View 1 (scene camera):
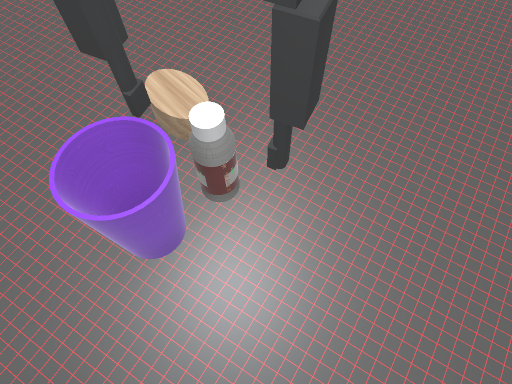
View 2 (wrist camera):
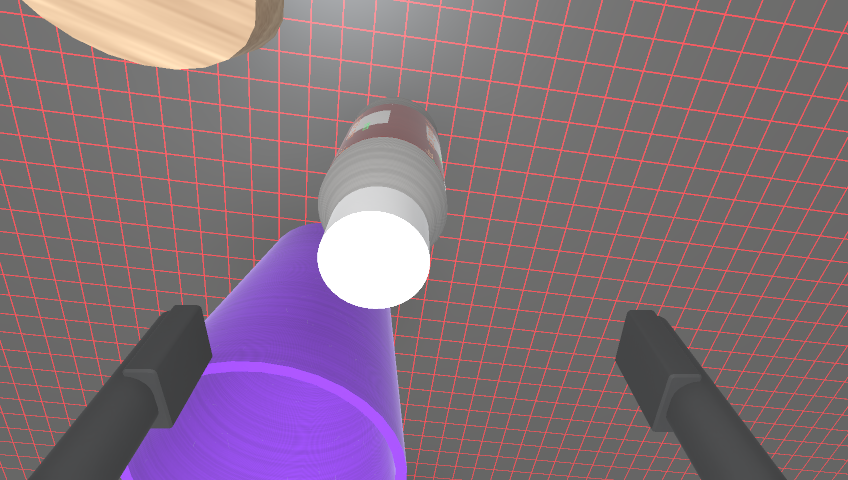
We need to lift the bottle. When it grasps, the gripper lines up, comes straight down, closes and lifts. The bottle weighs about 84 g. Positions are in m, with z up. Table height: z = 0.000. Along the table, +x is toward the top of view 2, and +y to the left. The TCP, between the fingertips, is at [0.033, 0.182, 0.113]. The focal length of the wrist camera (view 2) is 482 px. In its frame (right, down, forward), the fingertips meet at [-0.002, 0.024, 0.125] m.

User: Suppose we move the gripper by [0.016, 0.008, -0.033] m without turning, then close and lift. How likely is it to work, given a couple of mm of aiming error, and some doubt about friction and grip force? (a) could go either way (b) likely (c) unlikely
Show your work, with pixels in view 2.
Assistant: Open fingertips: [211, 220] and [563, 225]
Their height above the table: 0.080 m
Way in: clear.
The fingers overlap it by 0.029 m from their tips.
Width at the pads: 0.035 m
Once gripped, the pads press on it about 25° from head-on.
Weight: about 84 g
Center of mass: [388, 179], 0.003 m horizontally from the middle of where it's gripped
The pads can hold that.
Answer: b

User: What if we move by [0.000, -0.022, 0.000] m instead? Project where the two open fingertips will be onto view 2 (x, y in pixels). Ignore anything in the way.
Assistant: [294, 331] and [705, 335]

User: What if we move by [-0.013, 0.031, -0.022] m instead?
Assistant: [144, 321] and [488, 324]

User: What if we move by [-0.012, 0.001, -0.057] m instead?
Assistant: [270, 264] and [555, 267]
